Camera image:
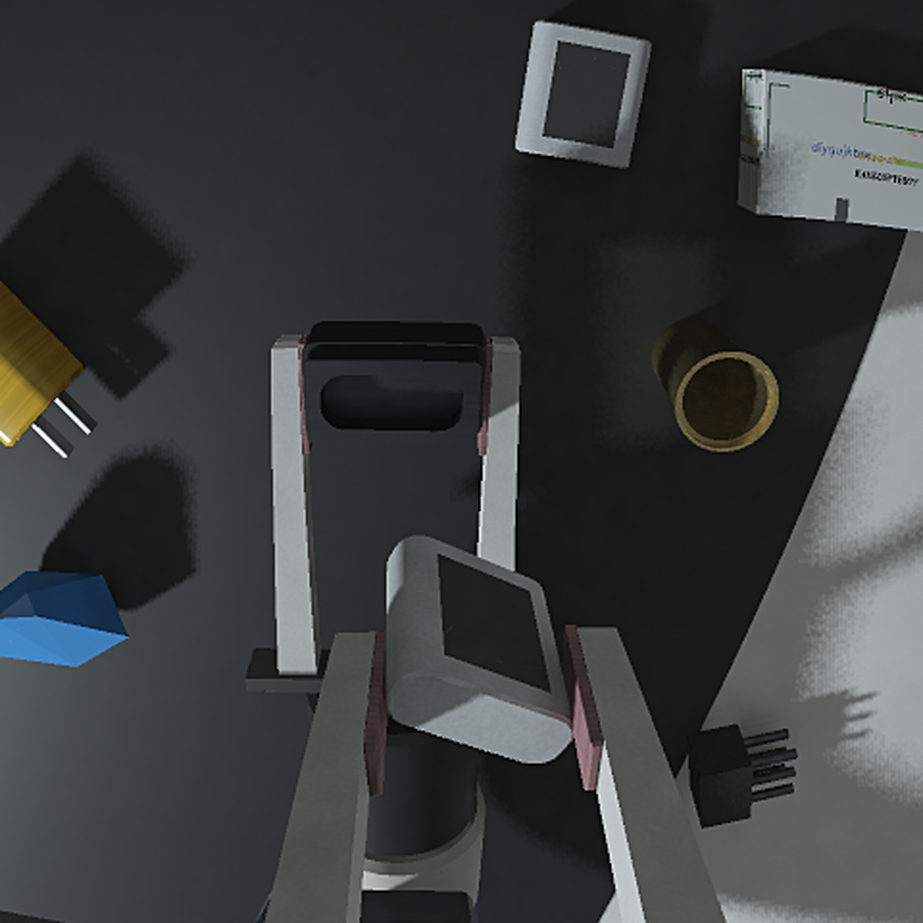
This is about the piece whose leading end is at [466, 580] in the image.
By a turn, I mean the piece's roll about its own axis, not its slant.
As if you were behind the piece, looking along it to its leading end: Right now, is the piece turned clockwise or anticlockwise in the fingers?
clockwise
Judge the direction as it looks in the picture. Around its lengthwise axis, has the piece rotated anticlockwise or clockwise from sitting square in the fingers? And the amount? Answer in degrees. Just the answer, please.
clockwise, 29°
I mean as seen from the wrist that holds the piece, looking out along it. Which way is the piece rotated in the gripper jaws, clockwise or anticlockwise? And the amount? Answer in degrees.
clockwise, 29°
